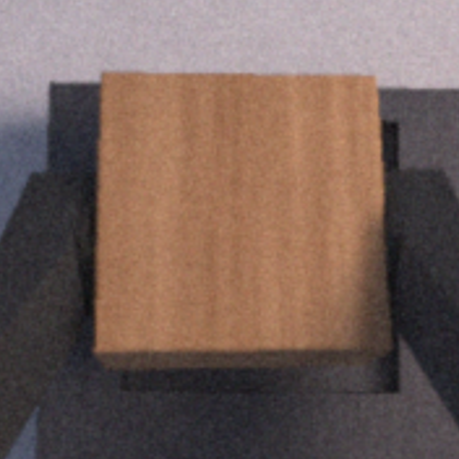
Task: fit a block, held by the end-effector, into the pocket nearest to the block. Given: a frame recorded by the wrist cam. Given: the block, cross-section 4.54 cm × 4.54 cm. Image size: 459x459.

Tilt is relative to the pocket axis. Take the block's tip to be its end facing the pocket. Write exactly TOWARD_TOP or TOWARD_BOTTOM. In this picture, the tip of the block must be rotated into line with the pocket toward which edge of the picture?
TOWARD_TOP
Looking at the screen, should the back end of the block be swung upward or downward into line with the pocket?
downward
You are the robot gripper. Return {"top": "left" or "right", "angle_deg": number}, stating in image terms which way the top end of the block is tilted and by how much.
{"top": "right", "angle_deg": 3}
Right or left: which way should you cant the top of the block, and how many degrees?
Left, 3 degrees
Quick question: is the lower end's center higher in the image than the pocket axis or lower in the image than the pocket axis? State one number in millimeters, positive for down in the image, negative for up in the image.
-2
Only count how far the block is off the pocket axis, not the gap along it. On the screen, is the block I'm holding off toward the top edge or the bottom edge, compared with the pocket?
top
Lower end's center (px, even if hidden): (234, 242)
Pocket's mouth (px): (262, 253)
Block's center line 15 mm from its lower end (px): (238, 220)
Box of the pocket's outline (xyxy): [121, 116, 400, 393]
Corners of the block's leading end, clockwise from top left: (113, 126), (349, 128), (361, 363), (108, 366)
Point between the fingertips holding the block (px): (238, 212)
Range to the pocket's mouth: 17.4 cm
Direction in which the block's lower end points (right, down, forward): [-0.07, 0.26, 0.96]
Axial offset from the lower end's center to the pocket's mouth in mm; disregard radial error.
Hard to tell when looking along the axis: roughly 0 to 17 mm. A side view would help.
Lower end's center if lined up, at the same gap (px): (263, 251)
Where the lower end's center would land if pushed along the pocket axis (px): (233, 244)
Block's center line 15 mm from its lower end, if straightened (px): (234, 234)
